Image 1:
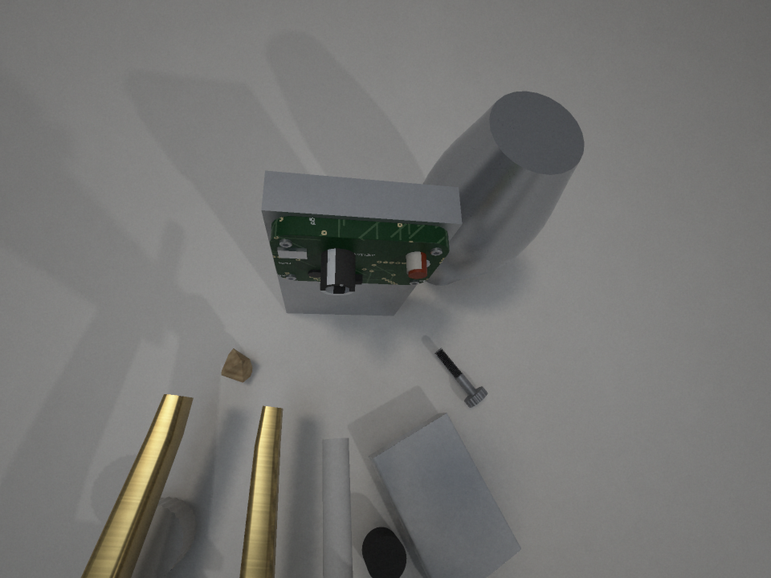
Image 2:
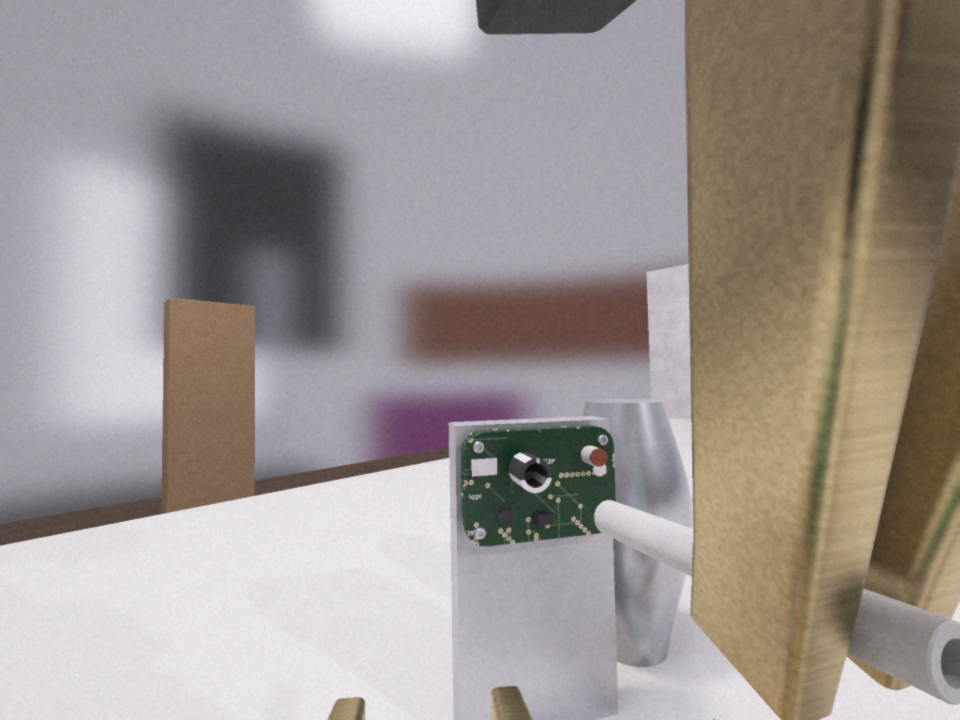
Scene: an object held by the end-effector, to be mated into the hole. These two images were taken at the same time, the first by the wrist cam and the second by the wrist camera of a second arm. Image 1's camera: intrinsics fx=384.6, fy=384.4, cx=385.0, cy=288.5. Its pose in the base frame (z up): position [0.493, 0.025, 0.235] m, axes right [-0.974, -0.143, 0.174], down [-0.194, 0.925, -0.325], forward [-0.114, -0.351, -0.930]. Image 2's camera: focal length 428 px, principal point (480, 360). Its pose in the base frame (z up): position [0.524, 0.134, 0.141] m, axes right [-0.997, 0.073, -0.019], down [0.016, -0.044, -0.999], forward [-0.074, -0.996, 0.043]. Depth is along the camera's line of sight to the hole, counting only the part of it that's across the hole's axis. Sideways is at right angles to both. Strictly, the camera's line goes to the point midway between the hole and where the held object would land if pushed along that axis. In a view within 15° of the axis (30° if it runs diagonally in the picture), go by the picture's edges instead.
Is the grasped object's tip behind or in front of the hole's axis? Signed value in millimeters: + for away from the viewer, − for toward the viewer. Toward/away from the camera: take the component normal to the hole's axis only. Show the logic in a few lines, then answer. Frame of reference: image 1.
Image 1: tip at (335, 438), hole at (337, 290)
Image 2: tip at (608, 517), hole at (535, 475)
Let g be the gap along the axis, d the offset away from image 1's camera, and s the offset to the right in image 1
s ≈ 0.3 mm
In image 1 it looks 46.3 mm out along the axis: 0.95 g + 0.32 d = 46.3
In image 2 it looks -0.3 mm across the axis (down is positive): 0.82 d - 0.58 s = -0.3
Solving: g = 48.8 mm, d = -0.2 mm
Answer: -0.2

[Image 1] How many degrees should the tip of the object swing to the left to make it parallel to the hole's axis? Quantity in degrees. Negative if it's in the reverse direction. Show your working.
Tip at (335, 438)
30 mm back along its center line: (337, 553)
If it were straight, that would be at (333, 551)
The difference has a component of 4.2 px to the right
At about 3.57 px/mm, that's 4.2 / 3.57 = 1.2 mm
Its tail end leans asin(1.2 / 30) = 2° that way, so its tip points to the left
Answer: -2

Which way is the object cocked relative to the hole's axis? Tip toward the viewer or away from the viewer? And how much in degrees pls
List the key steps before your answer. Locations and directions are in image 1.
If it were straight, the object would be seen about 92° from end-on
It's seen about 88° from end-on
Its tail end leans 92 - 88 = 4° toward the viewer, so its tip points away from the viewer
Answer: away, 4°
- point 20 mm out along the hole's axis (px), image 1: (336, 346)
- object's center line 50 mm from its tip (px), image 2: (812, 602)
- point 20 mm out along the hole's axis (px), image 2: (559, 489)
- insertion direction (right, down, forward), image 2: [-0.24, 0.05, 0.97]
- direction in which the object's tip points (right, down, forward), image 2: [-0.27, 0.12, 0.96]
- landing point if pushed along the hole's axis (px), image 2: (536, 475)
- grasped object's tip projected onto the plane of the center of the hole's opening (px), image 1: (338, 289)

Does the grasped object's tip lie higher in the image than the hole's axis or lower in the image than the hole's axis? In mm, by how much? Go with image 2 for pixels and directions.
higher, 0.3 mm

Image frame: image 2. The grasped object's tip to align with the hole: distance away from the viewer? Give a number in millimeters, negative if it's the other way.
-0.2
